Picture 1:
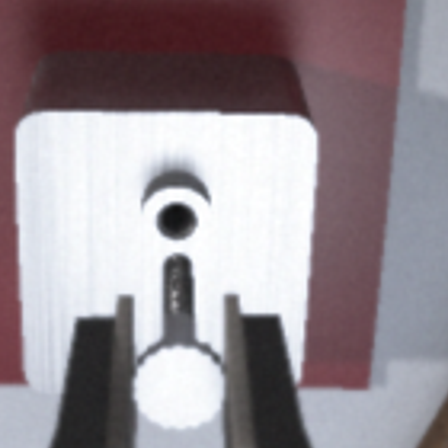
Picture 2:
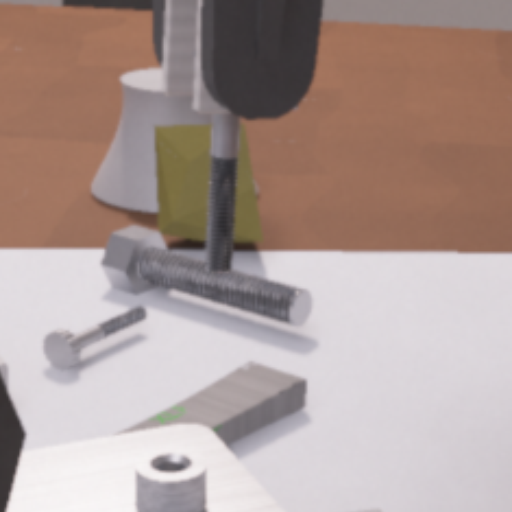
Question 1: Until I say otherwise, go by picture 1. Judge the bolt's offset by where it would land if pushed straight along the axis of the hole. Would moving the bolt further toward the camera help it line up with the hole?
No
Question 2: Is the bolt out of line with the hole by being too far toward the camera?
Yes
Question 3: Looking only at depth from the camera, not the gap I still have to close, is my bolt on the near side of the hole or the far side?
It's on the near side.
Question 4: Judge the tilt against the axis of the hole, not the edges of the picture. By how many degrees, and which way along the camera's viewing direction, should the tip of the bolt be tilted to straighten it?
2° toward the camera
